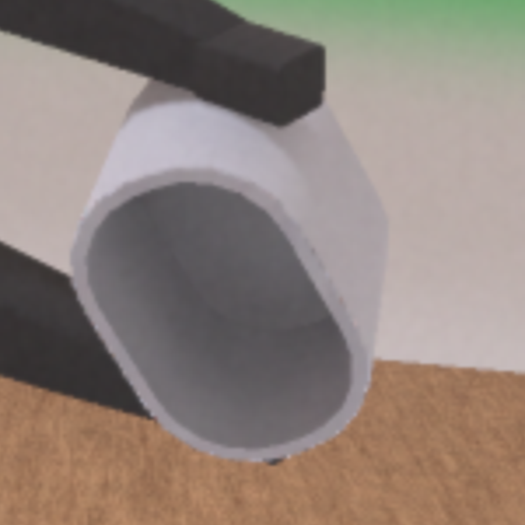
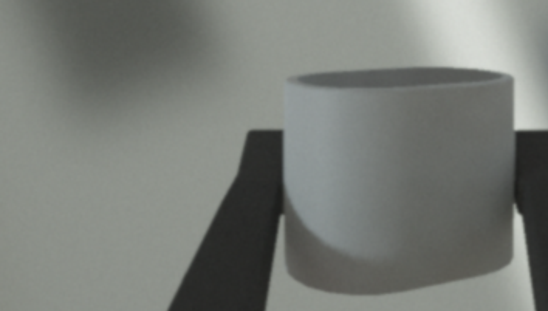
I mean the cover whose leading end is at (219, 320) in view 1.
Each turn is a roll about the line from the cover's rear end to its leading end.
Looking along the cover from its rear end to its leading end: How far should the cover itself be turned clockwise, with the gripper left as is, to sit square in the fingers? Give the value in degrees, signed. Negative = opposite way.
-29
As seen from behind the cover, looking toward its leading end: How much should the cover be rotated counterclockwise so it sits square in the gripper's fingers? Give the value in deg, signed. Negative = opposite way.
29
